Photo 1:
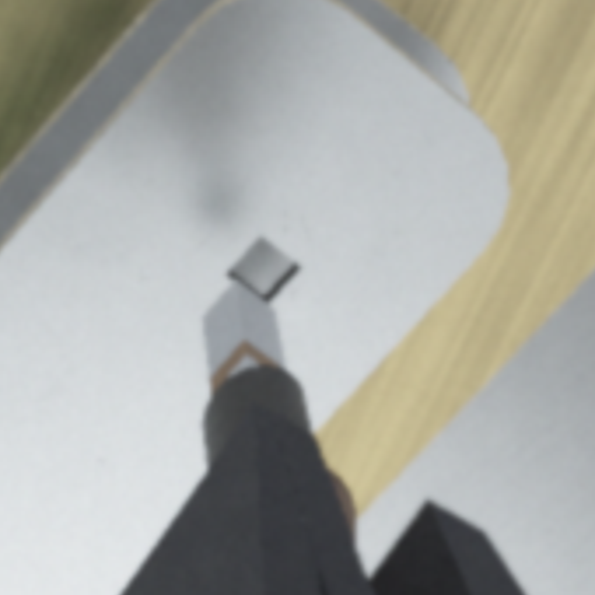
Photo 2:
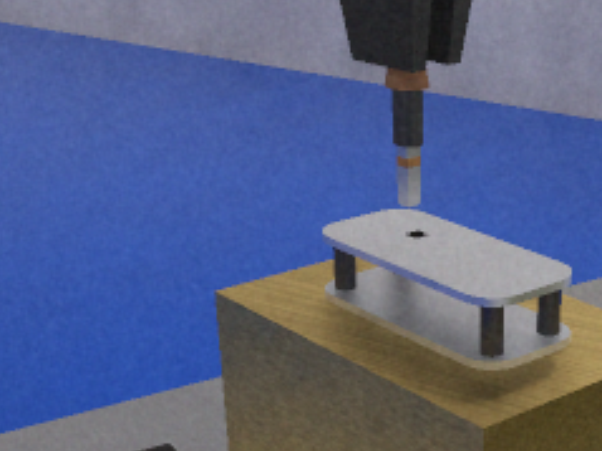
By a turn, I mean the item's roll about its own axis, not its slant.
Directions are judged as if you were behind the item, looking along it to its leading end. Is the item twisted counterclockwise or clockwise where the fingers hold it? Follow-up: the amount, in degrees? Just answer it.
Clockwise, 7°

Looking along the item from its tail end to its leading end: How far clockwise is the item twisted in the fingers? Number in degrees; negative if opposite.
+7
